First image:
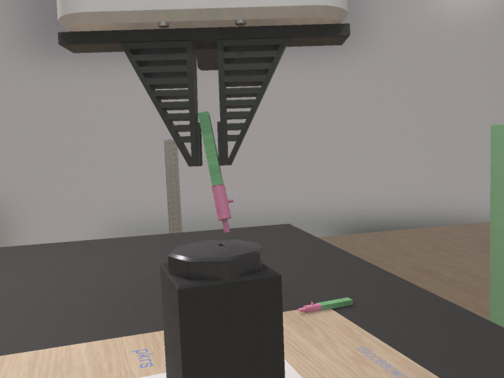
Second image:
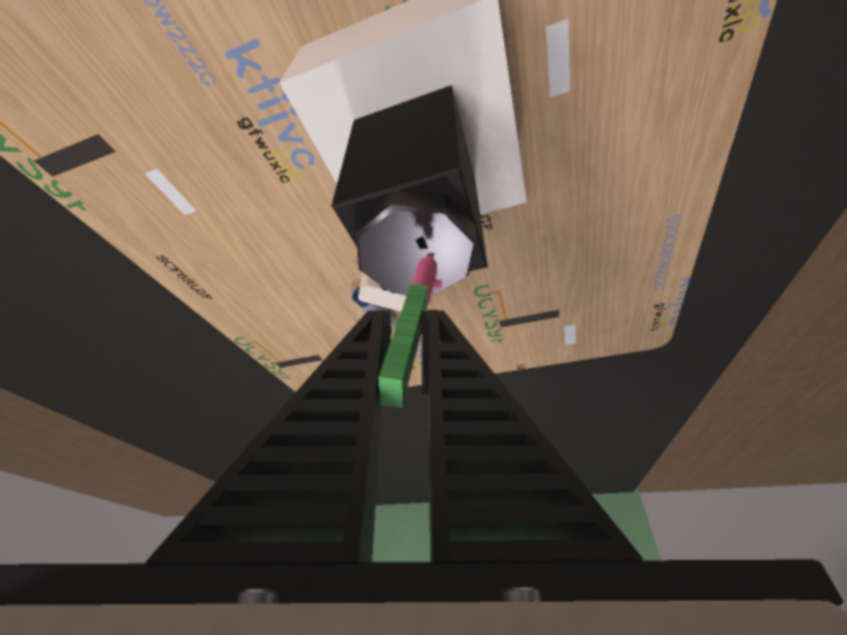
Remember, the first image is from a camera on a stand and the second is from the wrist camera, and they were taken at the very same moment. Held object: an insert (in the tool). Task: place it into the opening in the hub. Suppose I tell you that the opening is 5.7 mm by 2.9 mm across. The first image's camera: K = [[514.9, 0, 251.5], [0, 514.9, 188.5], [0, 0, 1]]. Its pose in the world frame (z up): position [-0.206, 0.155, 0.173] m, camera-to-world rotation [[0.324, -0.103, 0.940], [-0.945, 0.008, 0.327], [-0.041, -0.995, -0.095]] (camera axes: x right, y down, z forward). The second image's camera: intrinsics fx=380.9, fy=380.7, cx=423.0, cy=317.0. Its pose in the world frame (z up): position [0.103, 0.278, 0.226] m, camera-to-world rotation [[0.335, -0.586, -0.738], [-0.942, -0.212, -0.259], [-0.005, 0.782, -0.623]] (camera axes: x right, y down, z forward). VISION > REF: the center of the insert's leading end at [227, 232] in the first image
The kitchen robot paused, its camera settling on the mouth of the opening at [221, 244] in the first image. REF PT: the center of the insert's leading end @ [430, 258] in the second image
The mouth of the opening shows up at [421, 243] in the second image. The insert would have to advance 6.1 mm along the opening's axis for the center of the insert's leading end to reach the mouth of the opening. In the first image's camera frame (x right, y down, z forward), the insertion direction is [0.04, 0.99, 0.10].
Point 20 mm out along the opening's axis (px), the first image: [219, 203]
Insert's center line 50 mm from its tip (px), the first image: [207, 132]
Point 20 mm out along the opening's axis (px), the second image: [421, 285]
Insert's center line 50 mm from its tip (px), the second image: [399, 363]
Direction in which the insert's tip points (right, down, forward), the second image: [0.16, -0.62, 0.76]
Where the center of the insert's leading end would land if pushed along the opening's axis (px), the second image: [430, 246]
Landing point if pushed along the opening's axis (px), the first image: [227, 245]
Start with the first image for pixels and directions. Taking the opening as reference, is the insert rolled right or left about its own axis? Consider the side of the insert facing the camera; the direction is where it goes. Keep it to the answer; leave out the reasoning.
Left
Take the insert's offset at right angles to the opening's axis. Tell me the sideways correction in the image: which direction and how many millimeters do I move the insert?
Left, 3.0 mm
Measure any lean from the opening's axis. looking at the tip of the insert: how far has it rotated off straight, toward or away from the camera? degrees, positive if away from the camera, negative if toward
-13°
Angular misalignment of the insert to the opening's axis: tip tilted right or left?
Right
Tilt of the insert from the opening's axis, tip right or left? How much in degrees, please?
Right, 8 degrees
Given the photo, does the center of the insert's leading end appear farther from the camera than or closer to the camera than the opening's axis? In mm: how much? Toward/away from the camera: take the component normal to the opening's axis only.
Closer, 1.5 mm
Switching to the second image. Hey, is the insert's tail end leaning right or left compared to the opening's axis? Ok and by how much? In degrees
Left, 9 degrees
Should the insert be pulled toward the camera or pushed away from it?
pulled
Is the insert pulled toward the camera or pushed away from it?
pushed
